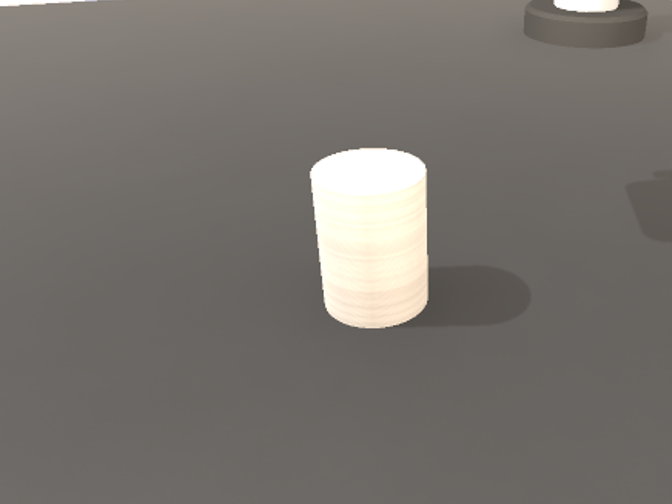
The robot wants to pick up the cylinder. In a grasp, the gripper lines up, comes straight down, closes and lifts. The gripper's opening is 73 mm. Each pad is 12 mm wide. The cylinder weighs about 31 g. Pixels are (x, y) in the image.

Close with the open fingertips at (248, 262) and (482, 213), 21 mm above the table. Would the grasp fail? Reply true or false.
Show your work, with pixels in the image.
Way in: clear.
The fingers overlap it by 22 mm from their tips.
Width at the pads: 31 mm
Once gripped, the pads press on it head-on.
Weight: about 31 g
Center of mass: (372, 237), 2 mm horizontally from the middle of where it's gripped
The pads can hold that.
Answer: false
